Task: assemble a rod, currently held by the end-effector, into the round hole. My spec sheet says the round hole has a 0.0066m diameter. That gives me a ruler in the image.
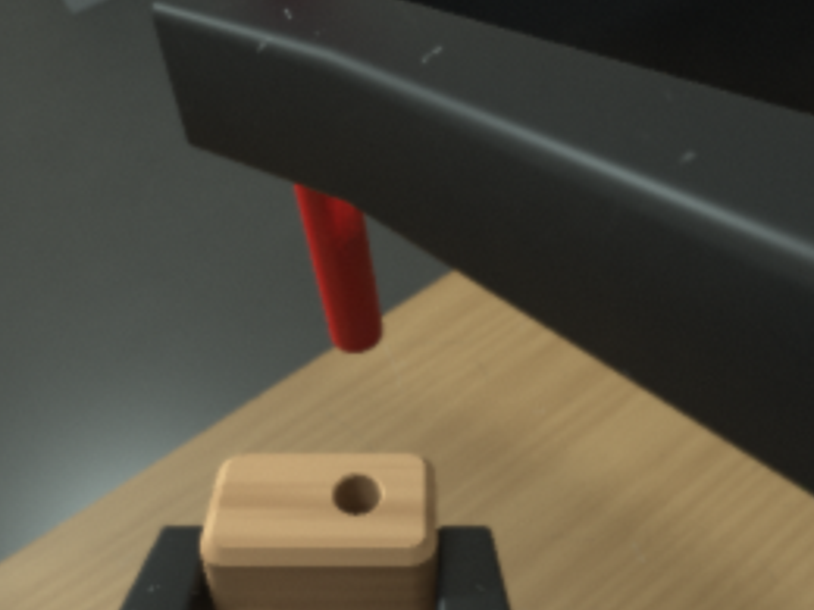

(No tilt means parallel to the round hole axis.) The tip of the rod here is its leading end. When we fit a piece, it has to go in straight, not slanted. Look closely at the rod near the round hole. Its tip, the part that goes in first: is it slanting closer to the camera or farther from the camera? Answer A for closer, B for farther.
B
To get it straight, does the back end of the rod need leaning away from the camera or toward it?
Away from the camera
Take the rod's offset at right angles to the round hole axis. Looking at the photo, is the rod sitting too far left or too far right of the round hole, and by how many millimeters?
Too far right, 1.4 mm
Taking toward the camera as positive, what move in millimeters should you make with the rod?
0.8 mm
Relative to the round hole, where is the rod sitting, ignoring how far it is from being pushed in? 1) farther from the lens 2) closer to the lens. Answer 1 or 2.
1
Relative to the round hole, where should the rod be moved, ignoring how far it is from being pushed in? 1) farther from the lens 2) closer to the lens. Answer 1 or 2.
2
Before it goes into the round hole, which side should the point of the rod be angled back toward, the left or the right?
It should be angled back toward the left.
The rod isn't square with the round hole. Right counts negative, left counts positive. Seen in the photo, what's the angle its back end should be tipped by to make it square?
-5.2°
